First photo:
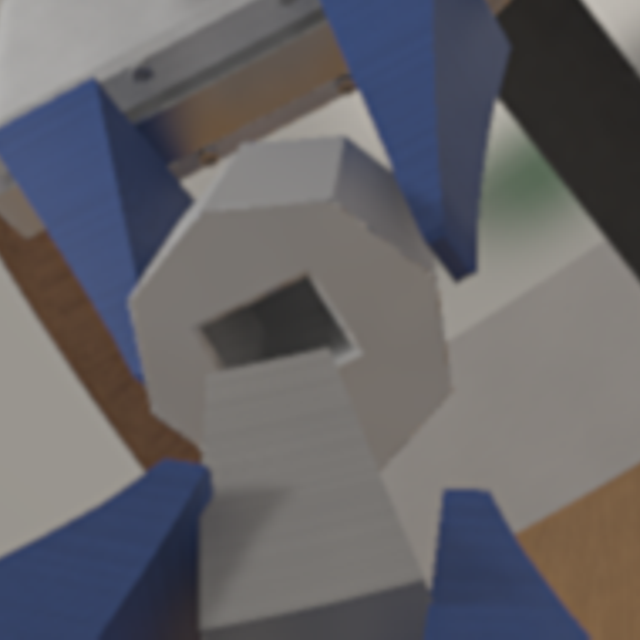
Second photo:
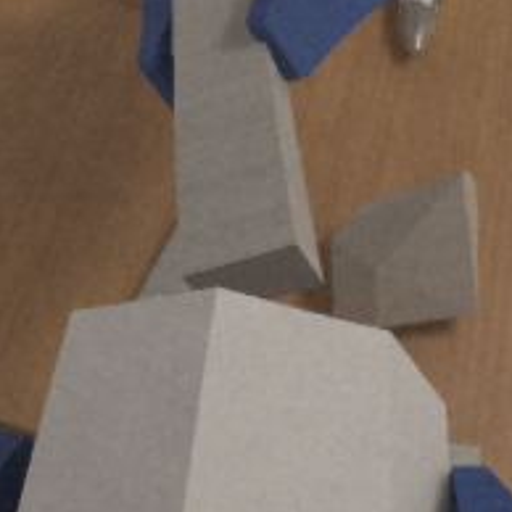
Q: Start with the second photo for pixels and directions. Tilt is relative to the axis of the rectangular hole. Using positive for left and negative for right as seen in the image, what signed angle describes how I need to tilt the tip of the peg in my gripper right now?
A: 12°
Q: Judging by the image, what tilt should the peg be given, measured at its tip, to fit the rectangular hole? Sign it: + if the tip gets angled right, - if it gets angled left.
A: -12°
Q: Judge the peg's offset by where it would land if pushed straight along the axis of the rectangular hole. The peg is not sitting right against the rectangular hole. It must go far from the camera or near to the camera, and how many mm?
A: Near to the camera, by 1.8 mm.
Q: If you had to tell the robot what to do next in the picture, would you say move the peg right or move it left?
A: I'd say move it right.
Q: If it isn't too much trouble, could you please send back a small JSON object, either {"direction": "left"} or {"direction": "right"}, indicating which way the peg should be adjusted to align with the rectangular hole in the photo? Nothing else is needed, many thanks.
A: {"direction": "right"}
